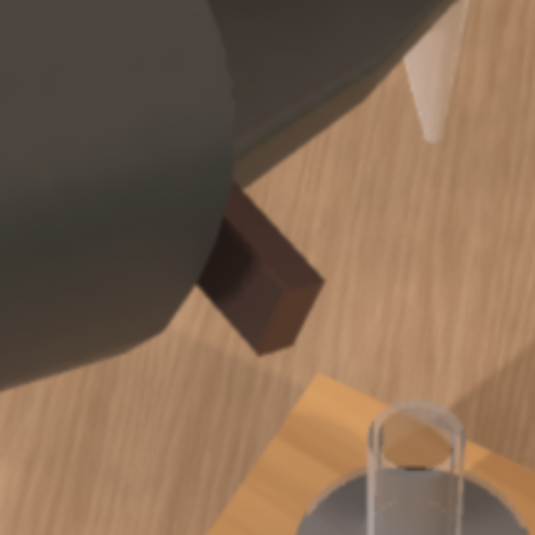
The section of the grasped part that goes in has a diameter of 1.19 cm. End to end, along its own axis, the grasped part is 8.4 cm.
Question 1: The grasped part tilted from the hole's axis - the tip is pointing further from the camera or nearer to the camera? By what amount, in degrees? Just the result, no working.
3° nearer
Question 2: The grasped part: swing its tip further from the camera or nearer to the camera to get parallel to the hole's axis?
further
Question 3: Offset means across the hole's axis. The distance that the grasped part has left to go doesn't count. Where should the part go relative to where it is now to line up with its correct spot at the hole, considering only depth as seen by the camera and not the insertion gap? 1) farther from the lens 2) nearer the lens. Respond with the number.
1
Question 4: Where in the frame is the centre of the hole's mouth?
[416, 438]
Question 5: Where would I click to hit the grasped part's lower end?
[433, 137]
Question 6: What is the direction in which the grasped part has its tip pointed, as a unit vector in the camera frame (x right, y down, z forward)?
[0.12, 0.67, 0.73]
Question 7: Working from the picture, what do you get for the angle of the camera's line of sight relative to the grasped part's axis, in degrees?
44
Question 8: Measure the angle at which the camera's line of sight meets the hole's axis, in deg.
34
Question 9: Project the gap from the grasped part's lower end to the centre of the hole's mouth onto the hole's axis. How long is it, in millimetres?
82 mm
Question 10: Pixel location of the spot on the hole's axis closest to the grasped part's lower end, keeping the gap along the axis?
[425, 122]
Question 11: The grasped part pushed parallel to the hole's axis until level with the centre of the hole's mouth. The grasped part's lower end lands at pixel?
[423, 452]
